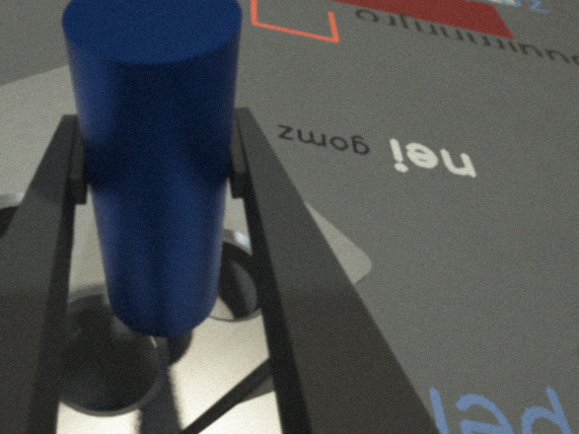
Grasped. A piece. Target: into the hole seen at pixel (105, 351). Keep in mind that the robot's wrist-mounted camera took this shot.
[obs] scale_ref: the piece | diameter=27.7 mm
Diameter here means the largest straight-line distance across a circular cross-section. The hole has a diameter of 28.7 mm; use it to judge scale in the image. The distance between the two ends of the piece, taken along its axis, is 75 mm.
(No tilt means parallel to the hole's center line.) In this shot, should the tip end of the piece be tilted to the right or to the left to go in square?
It should be tilted to the left.

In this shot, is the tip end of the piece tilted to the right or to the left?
It's tilted to the right.

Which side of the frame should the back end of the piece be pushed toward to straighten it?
Right

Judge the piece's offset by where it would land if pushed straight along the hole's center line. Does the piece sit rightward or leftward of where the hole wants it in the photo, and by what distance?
Rightward, 9.7 mm

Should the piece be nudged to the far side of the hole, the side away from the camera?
No

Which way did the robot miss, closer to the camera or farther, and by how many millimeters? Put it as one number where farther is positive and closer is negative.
+13.7 mm
